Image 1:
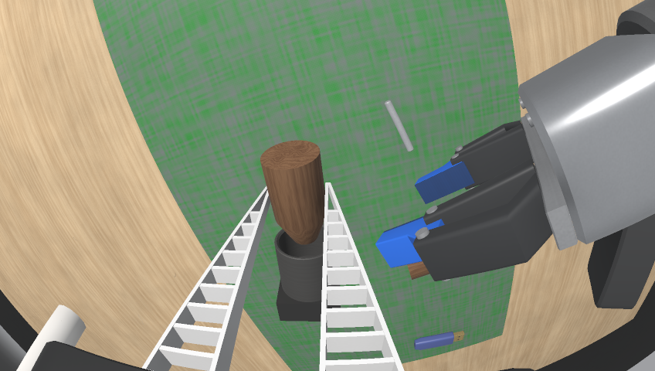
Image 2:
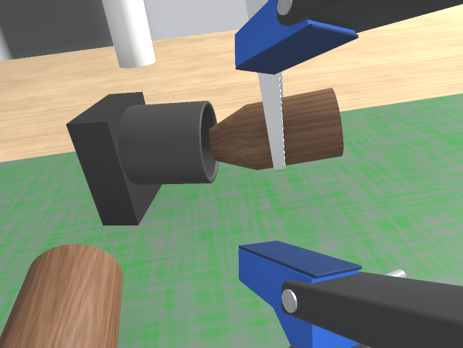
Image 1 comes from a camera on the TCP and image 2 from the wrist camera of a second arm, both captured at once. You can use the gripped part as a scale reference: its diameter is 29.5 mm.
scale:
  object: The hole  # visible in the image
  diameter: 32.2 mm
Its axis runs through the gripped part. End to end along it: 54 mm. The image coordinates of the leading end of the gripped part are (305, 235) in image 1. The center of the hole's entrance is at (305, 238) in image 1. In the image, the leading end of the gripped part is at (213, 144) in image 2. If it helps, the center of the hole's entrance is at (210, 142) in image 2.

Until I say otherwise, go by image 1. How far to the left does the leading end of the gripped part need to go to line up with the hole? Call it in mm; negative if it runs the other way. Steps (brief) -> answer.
Tip at (305, 235), hole at (305, 238)
Gap along the axis ≈ 1.2 mm
Pushed straight in, it lands at (305, 237)
Its miss has a component of 0.2 px to the right
Scale that way ≈ 1.7 px/mm
Offset = 0.2 / 1.7 = 0.1 mm
Answer: 0.1
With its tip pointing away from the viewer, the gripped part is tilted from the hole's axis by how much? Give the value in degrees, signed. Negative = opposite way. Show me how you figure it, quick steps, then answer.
If it were straight, the gripped part would be seen about 53° from end-on
It's seen about 47° from end-on
Its back end leans 53 - 47 = 6° toward the viewer, so its tip points away from the viewer
Answer: 6
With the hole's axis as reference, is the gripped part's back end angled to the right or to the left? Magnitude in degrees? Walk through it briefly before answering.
Tip at (305, 235)
50 mm back along its center line: (291, 161)
If it were straight, that would be at (298, 156)
The difference has a component of 8.0 px to the left
At about 2.0 px/mm, that's 8.0 / 2.0 = 4.0 mm
Its back end leans asin(4.0 / 50) = 5° that way, so its tip points to the right
Answer: Left, 5°
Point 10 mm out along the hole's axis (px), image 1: (304, 224)
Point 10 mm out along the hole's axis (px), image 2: (232, 141)
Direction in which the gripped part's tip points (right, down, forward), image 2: [-0.97, 0.16, 0.17]
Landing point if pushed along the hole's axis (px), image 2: (211, 144)
